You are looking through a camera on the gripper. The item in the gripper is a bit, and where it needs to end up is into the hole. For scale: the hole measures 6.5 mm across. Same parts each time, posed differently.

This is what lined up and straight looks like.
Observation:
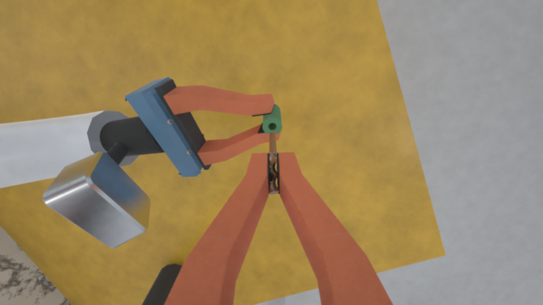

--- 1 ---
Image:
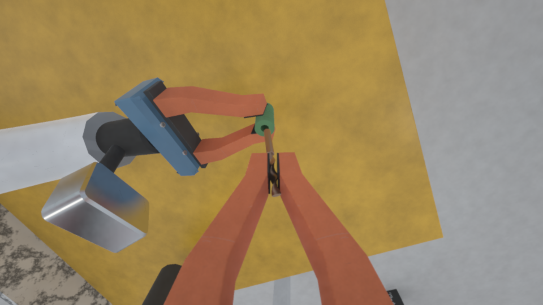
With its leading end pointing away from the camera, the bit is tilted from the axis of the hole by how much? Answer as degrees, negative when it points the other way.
0
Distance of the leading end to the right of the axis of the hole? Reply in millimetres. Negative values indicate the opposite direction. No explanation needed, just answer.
1.8
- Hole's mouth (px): [264, 128]

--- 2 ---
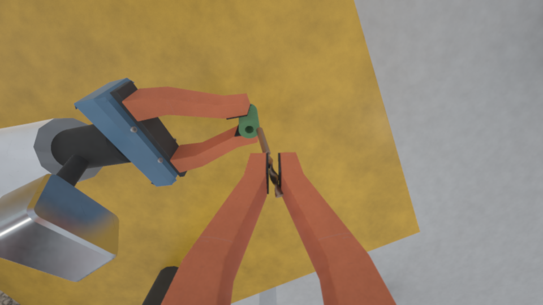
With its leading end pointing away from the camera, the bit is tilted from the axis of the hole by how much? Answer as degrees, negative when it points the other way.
-6
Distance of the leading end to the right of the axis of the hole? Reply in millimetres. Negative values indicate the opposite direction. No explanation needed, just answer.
7.1
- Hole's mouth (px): [249, 129]

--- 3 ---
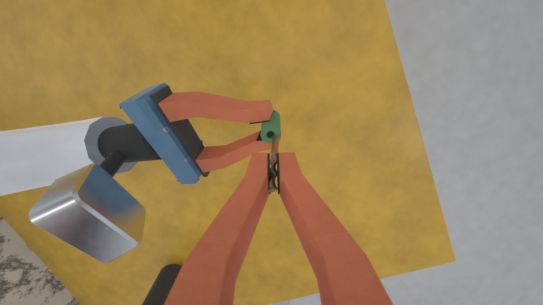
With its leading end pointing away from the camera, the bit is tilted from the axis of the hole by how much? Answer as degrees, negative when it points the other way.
5
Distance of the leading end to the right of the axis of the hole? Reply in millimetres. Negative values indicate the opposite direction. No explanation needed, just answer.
3.5
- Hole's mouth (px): [270, 134]

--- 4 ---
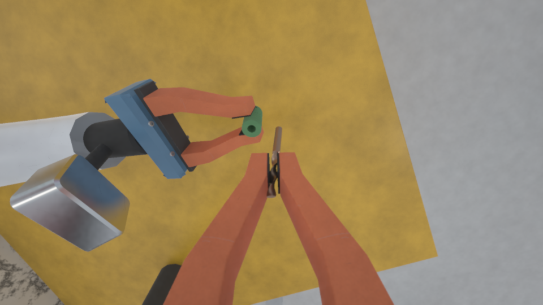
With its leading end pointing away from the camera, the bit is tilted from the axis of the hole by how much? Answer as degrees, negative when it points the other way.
-9
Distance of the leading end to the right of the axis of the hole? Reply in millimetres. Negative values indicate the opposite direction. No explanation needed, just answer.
20.5
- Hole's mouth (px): [251, 128]

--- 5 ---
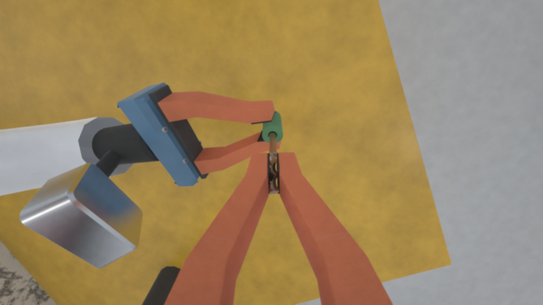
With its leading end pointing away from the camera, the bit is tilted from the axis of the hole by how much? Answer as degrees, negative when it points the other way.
0
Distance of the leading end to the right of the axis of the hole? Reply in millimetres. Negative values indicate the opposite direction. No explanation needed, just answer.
0.0
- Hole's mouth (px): [272, 135]
